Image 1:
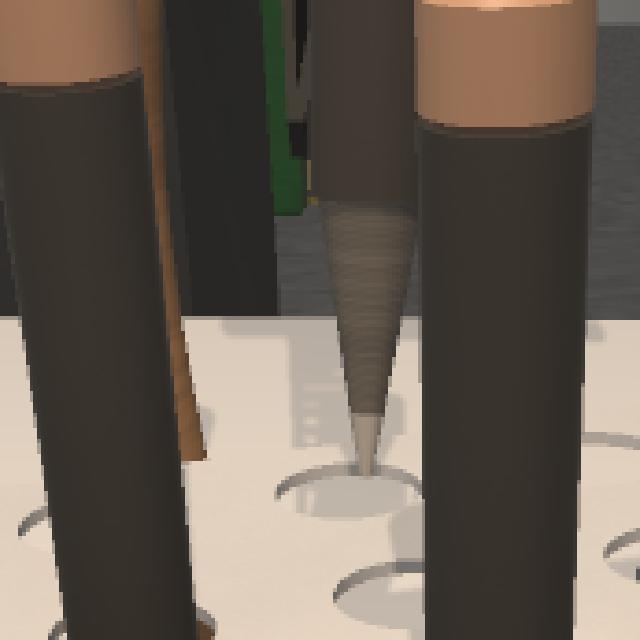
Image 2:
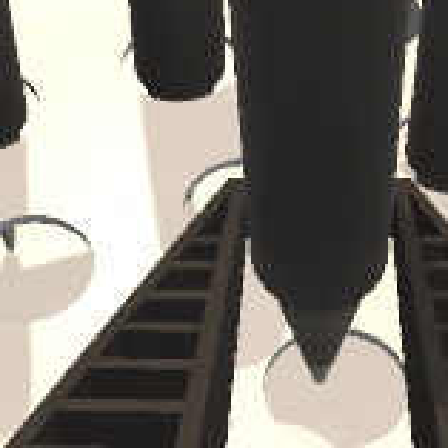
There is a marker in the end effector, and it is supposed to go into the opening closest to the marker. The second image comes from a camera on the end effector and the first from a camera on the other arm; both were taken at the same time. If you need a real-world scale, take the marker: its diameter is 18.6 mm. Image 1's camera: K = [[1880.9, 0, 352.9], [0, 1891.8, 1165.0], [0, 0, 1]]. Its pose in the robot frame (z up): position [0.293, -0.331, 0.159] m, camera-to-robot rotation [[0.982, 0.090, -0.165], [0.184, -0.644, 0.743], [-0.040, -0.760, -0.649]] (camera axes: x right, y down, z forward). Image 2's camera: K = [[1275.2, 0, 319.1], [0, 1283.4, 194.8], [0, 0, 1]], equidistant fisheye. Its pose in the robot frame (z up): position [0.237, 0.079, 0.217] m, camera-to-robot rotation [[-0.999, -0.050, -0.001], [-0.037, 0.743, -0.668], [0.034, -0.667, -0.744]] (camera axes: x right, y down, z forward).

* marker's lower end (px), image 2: [319, 378]
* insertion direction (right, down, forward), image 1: [0.04, 0.76, 0.65]
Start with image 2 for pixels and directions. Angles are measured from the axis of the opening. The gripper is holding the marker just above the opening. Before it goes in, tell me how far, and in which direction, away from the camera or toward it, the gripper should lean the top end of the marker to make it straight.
9 degrees, away from the camera
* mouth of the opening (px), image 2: [336, 386]
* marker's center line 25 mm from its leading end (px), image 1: [368, 307]
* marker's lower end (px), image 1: [365, 477]
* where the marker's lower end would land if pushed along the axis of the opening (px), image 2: [319, 385]
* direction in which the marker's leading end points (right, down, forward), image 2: [0.00, 0.55, 0.83]
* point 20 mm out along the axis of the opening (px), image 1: [343, 361]
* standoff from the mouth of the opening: 2 mm
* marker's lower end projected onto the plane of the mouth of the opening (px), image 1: [366, 490]
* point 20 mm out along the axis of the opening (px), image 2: [342, 312]
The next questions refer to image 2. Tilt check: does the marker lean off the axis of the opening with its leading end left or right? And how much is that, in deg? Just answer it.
1° right
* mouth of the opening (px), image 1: [348, 490]
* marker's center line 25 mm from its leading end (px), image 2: [319, 304]
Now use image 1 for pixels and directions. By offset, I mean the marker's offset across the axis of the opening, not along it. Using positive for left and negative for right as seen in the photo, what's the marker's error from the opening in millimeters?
-3 mm
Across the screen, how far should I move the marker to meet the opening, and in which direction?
3 mm to the left
